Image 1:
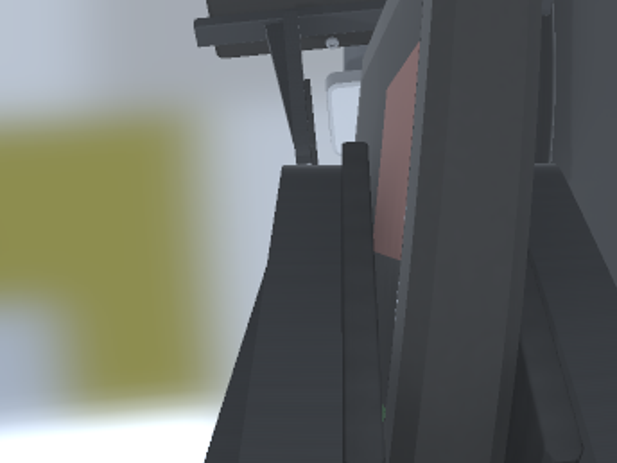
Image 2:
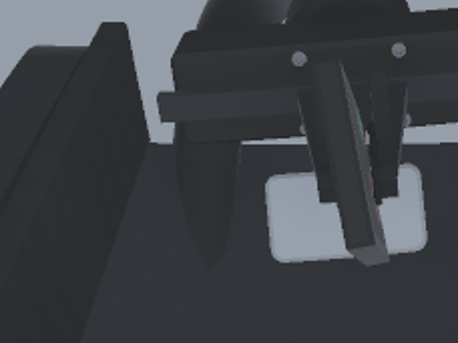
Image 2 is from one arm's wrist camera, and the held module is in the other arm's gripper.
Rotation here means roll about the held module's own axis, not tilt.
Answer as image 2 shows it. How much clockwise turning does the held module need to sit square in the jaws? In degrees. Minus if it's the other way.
6

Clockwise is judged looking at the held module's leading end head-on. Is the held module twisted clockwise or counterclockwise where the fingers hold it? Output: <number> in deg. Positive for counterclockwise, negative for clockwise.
6

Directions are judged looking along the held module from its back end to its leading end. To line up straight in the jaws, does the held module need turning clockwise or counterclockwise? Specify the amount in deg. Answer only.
6 degrees counterclockwise
